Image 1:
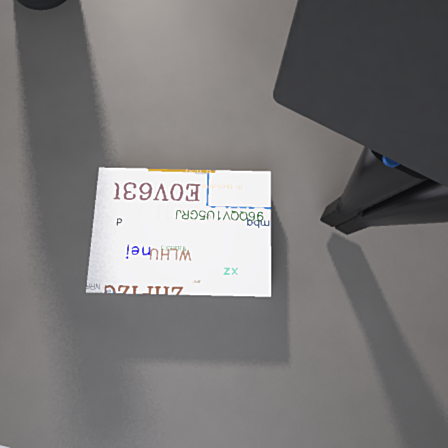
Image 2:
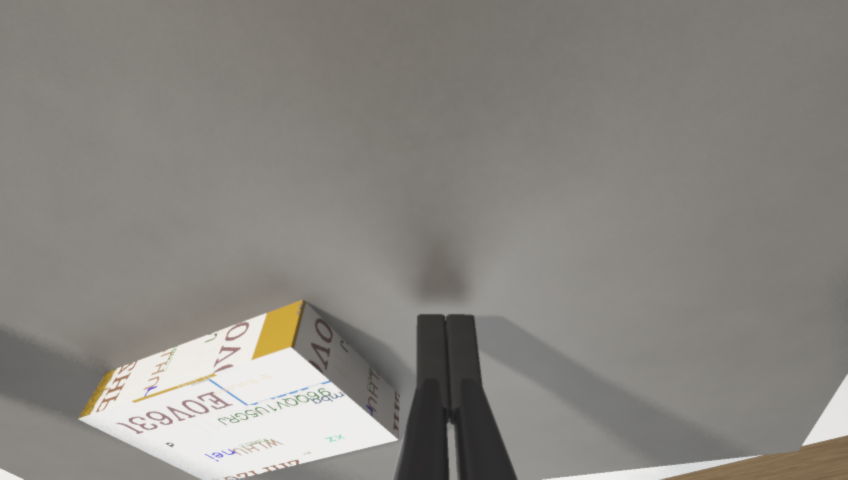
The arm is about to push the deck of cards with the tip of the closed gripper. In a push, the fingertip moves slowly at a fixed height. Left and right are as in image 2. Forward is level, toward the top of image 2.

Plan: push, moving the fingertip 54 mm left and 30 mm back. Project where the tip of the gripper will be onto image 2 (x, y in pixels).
[299, 375]

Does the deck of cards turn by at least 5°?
No

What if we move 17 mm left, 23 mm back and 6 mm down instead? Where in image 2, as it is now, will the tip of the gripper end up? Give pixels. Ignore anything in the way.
[396, 350]
